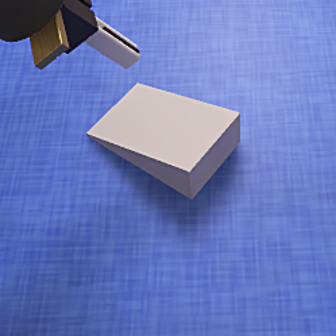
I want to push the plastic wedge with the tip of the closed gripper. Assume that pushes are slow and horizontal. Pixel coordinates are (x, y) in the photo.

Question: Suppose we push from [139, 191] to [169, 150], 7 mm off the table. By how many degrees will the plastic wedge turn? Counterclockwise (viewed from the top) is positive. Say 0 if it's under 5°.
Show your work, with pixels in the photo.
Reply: In the photo, it goes mostly up.
The center of mass is at [176, 137]. Projected to the push's height, it's at [177, 141].
The push's line passes through the center of mass.
Pushing up, through the center of mass, slides it with almost no turn.
Answer: 0
